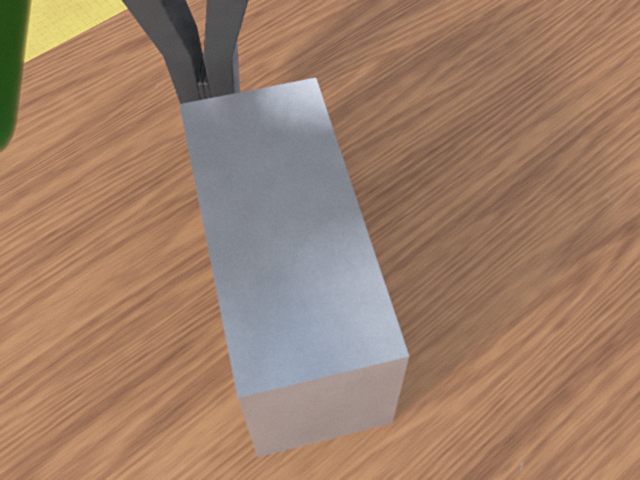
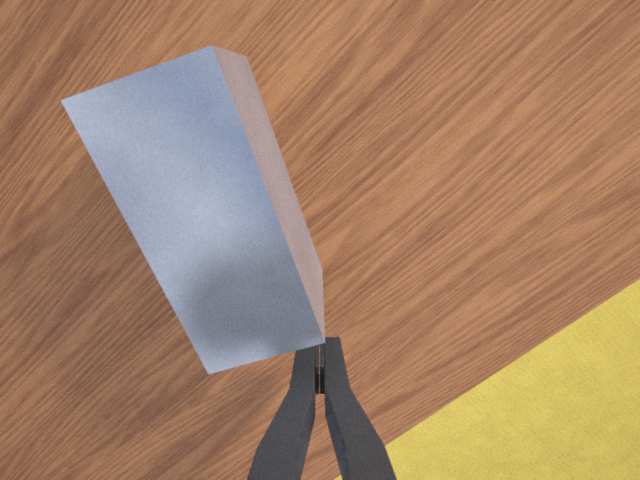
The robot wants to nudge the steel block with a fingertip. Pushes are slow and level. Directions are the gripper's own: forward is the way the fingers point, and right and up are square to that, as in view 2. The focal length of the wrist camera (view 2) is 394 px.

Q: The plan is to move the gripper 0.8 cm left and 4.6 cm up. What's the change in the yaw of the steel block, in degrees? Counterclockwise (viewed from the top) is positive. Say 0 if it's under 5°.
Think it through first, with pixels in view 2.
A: The push goes from [319, 350] to [295, 253].
In view 2, it goes mostly up.
The center of mass is at [228, 208]. Projected to the push's height, it's at [231, 204].
The push's line passes right of the center of mass.
Pushing up, right of the center of mass, turns it counterclockwise.
Answer: 7

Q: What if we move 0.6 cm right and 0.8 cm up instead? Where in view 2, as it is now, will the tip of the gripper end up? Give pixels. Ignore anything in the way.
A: [332, 335]

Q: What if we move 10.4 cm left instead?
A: [74, 355]
